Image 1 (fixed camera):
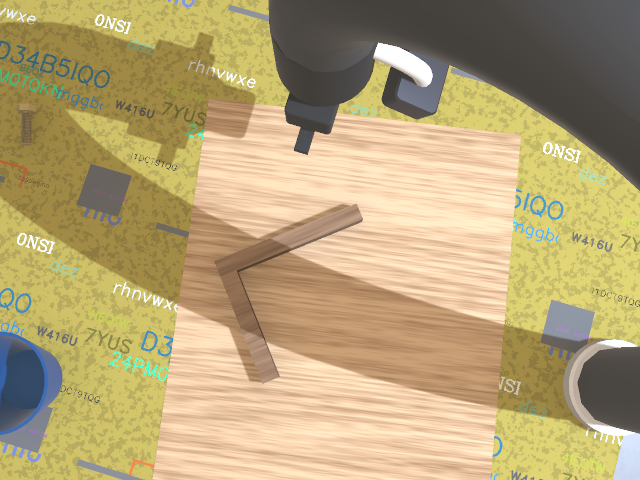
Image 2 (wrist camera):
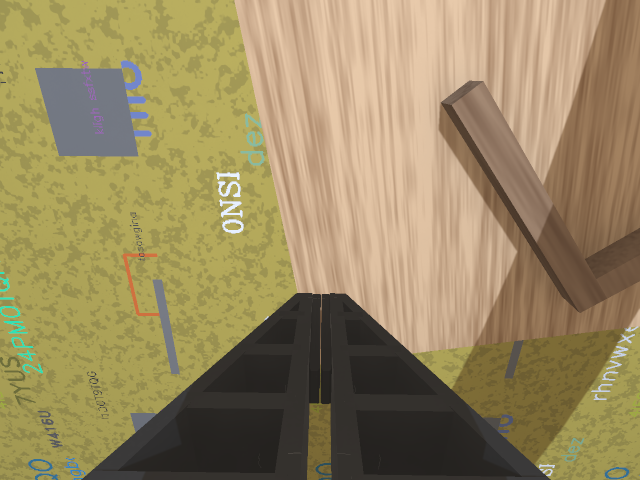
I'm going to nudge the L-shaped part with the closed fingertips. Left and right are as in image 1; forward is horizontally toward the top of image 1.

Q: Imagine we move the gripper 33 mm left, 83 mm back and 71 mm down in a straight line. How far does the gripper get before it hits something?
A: All the way
